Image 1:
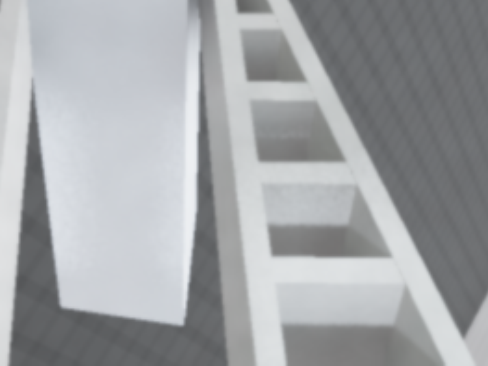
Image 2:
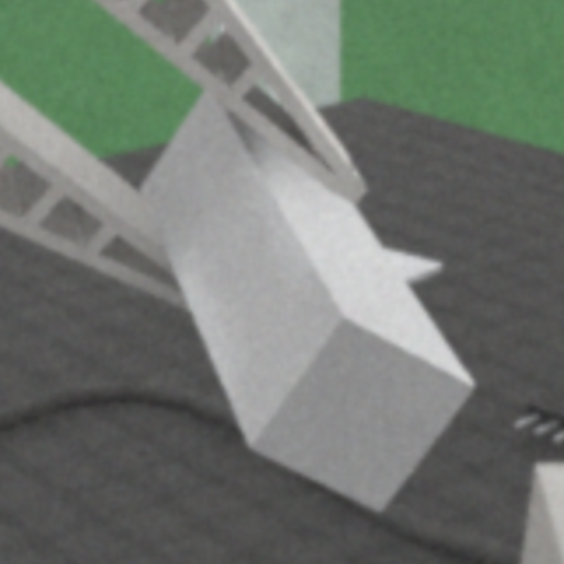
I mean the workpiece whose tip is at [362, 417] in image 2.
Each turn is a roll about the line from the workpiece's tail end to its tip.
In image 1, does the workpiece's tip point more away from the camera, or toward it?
Away
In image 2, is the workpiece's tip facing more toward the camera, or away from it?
Toward
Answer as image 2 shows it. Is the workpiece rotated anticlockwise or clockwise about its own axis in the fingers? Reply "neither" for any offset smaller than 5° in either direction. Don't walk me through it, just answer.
Anticlockwise
